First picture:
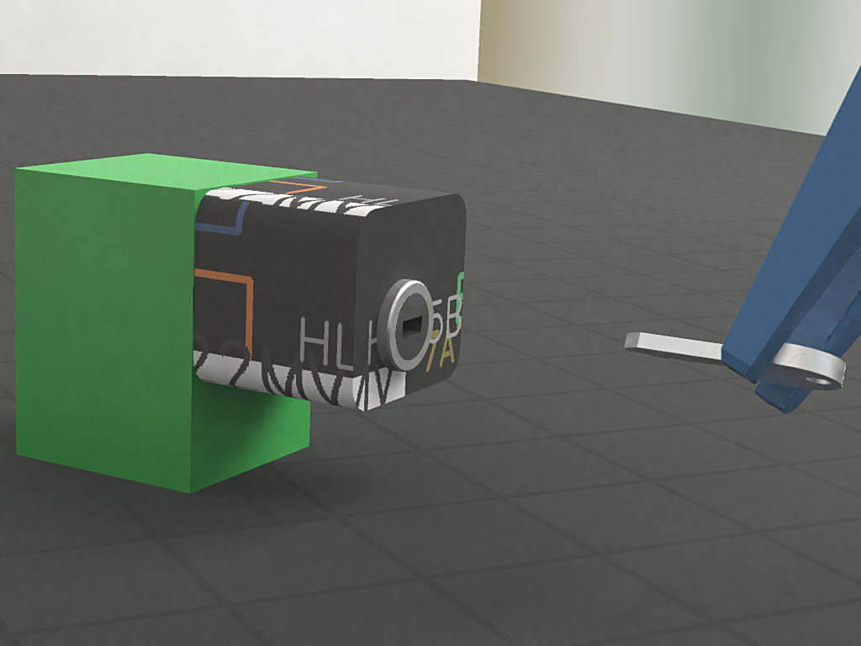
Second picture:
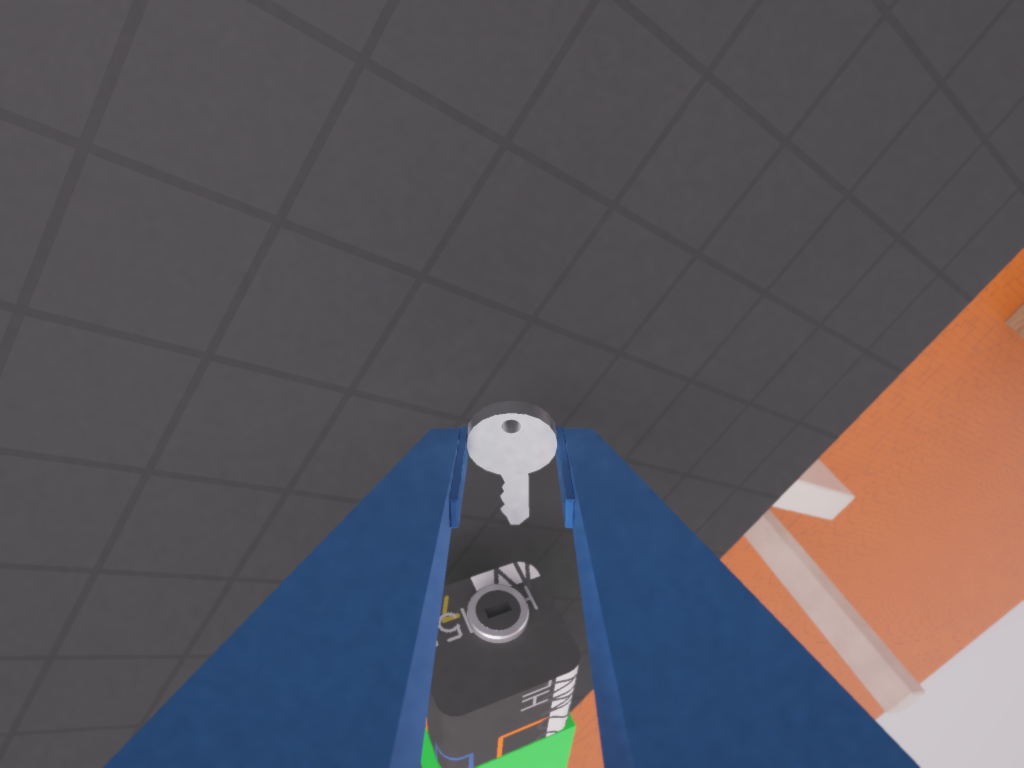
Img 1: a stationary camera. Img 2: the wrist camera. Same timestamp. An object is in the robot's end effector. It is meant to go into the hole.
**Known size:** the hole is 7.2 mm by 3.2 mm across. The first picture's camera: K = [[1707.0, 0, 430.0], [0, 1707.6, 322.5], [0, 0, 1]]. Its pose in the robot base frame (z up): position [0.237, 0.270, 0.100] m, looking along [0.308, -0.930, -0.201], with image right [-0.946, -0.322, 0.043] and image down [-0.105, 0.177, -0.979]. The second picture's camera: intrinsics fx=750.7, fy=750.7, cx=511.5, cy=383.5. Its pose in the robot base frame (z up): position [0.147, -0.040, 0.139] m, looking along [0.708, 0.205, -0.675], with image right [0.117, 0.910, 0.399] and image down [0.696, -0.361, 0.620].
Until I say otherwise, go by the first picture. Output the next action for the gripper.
Tilt the object's tail end 4° toward the camera, pivoting on its tip. Turn it 23° counterclockwise, as seen from its tail end. Move the object 3 mm down in the image and 2 mm away from the camera. Then push it straight in.
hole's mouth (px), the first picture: (412, 326)
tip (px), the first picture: (627, 341)
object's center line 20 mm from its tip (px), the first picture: (740, 358)
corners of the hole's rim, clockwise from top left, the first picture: (402, 321), (421, 315), (421, 332), (402, 338)
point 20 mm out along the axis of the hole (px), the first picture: (508, 341)
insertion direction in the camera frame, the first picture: [-0.87, -0.13, 0.47]
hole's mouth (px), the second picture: (498, 609)
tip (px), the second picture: (514, 520)
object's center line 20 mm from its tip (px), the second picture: (512, 463)
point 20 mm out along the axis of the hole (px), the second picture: (500, 567)
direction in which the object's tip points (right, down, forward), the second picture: [0.02, 0.74, 0.67]
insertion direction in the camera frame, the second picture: [-0.05, 0.75, 0.66]
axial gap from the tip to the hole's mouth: 43 mm
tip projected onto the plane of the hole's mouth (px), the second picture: (507, 619)
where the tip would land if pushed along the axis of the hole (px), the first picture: (409, 308)
